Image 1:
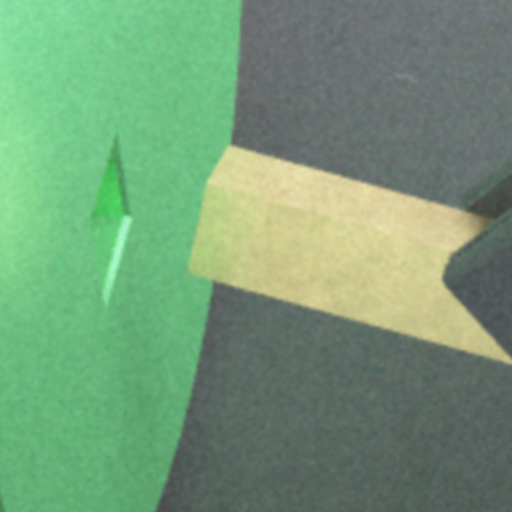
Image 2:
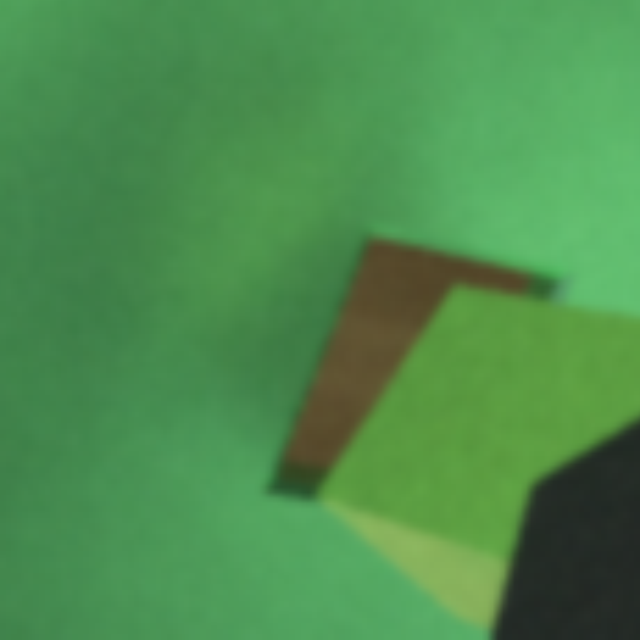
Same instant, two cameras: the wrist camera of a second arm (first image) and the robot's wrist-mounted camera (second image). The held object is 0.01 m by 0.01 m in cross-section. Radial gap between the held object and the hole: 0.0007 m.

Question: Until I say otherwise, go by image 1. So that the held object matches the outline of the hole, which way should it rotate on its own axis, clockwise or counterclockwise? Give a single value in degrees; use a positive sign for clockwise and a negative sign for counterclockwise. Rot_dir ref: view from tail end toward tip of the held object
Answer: -23

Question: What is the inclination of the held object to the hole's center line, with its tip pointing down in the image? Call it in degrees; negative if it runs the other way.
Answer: -11

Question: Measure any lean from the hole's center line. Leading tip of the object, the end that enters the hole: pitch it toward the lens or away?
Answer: Away

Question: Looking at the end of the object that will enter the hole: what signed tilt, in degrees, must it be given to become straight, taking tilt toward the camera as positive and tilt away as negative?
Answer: -4°

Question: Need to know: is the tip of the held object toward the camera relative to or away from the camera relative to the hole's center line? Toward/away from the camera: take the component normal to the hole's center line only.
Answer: away

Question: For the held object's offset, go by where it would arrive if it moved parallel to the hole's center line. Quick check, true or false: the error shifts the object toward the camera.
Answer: False

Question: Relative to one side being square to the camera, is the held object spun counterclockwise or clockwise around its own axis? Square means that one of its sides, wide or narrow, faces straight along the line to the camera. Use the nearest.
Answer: counterclockwise
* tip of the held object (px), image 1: x=208, y=208
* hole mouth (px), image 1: x=111, y=219
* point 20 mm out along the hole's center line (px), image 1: x=309, y=234
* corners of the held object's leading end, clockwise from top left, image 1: x=228, y=145, x=208, y=232, x=187, y=272, x=207, y=182
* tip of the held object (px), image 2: x=456, y=448
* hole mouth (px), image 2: x=428, y=376
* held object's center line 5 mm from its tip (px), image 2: x=511, y=463
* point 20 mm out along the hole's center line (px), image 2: x=583, y=514
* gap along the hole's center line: 10 mm
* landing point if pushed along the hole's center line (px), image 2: x=391, y=386
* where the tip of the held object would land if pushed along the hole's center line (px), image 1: x=114, y=201

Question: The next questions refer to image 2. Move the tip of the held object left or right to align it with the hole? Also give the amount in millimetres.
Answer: 2 mm right
